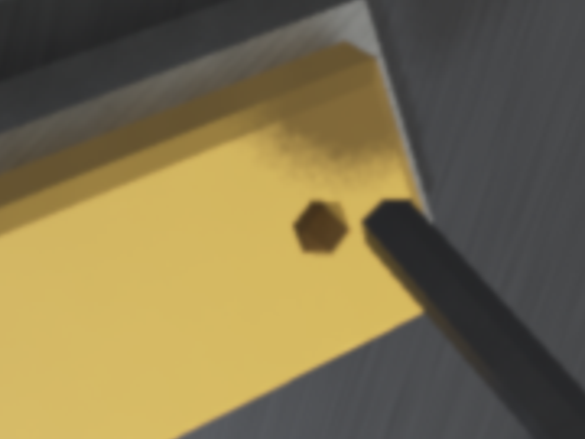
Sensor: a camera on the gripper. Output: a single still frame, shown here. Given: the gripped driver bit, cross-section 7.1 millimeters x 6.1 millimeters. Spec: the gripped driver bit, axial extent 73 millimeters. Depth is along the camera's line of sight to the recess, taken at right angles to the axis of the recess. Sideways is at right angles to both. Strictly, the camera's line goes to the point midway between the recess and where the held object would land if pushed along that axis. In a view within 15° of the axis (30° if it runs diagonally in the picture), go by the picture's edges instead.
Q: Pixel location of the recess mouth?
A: (322, 227)

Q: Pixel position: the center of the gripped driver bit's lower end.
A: (385, 219)

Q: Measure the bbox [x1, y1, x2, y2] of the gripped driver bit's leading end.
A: [362, 199, 407, 238]

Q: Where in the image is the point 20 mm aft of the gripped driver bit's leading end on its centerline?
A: (486, 333)

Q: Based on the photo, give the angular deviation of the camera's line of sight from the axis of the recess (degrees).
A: 31°

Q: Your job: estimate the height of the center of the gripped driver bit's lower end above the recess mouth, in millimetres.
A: 20 mm

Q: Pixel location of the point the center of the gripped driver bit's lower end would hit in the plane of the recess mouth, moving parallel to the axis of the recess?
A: (308, 164)

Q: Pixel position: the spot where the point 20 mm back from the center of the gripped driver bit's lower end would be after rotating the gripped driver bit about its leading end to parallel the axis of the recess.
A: (478, 285)

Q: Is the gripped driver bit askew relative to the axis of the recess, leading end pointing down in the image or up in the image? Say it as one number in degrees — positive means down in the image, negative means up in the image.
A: -10

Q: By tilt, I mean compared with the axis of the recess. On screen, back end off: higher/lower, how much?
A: Lower, 10°

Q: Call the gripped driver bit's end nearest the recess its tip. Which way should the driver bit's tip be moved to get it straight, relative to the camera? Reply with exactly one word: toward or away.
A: away

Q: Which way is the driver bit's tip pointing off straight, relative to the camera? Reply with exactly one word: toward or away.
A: toward

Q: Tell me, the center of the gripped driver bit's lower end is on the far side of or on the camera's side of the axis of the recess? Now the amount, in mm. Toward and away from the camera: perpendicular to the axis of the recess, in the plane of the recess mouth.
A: Camera's side, 6 mm

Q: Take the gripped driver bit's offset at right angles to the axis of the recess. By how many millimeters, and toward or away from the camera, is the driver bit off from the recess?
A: 6 mm toward the camera.

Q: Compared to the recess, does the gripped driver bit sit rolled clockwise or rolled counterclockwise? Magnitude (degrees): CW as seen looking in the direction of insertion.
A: 0°

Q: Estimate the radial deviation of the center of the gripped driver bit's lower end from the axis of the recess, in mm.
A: 8 mm

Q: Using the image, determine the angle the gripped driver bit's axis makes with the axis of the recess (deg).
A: 18°
